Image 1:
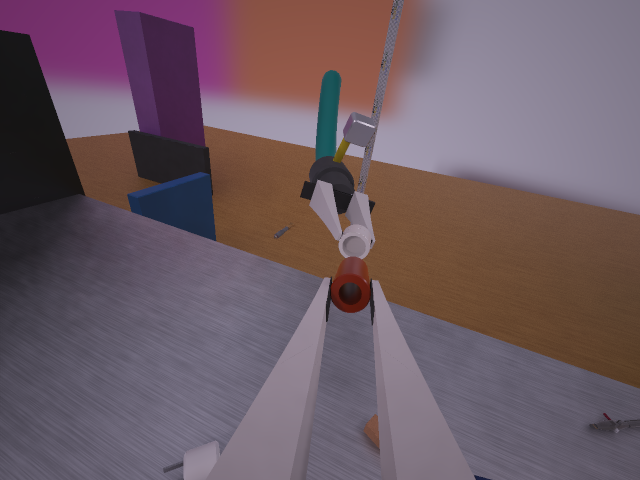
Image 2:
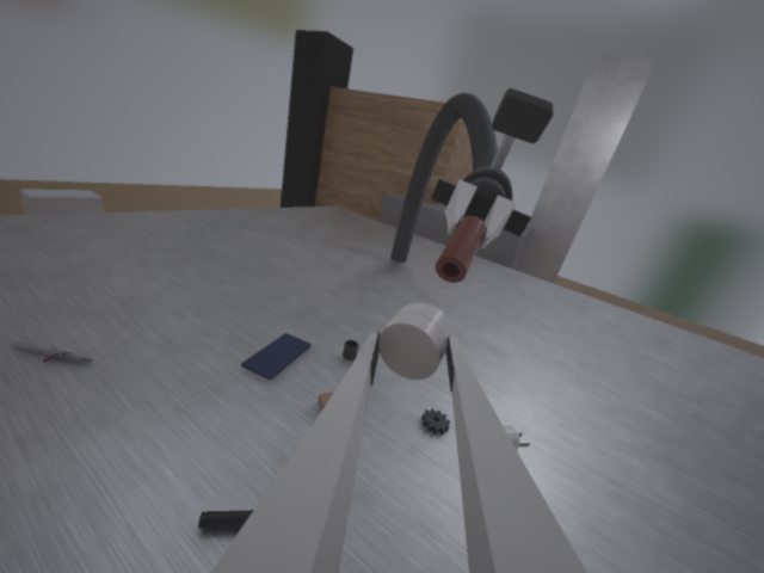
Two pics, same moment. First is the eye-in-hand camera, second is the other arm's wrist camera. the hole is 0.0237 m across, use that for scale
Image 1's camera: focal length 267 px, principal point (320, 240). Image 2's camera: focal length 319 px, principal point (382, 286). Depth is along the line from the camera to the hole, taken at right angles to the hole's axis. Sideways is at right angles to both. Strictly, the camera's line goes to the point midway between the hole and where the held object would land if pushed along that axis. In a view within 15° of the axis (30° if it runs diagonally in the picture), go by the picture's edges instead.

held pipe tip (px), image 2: (450, 270)
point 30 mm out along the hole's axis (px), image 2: (439, 305)
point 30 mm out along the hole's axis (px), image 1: (350, 260)
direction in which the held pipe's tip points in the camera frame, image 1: [0.15, -0.10, 0.98]
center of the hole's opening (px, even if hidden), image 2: (423, 328)
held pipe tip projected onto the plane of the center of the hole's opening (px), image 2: (418, 310)
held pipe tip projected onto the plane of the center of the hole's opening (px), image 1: (361, 239)
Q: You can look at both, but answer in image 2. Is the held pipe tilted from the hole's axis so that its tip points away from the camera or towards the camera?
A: away
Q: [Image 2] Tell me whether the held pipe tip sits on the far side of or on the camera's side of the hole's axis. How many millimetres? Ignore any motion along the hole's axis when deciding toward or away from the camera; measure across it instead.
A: 8 mm to the camera's side
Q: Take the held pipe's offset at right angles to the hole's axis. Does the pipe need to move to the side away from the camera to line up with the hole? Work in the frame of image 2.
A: Yes
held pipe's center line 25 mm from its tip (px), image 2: (460, 250)
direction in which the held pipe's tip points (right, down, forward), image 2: [-0.44, 0.62, -0.65]
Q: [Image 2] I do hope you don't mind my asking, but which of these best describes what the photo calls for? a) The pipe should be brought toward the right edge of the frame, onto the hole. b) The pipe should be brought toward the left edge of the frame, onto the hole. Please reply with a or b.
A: a
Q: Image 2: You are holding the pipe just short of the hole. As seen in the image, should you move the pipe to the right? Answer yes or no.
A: Yes
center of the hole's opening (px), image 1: (353, 246)
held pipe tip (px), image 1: (353, 270)
